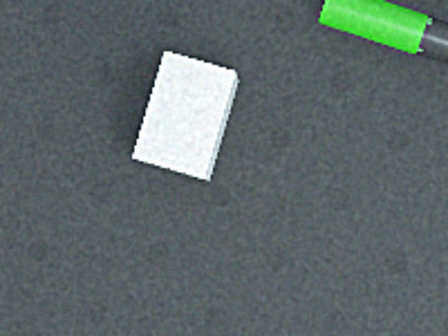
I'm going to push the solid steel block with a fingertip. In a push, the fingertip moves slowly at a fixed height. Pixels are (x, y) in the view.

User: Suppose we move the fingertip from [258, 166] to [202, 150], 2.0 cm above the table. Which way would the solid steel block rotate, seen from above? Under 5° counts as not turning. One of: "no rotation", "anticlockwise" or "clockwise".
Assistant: clockwise
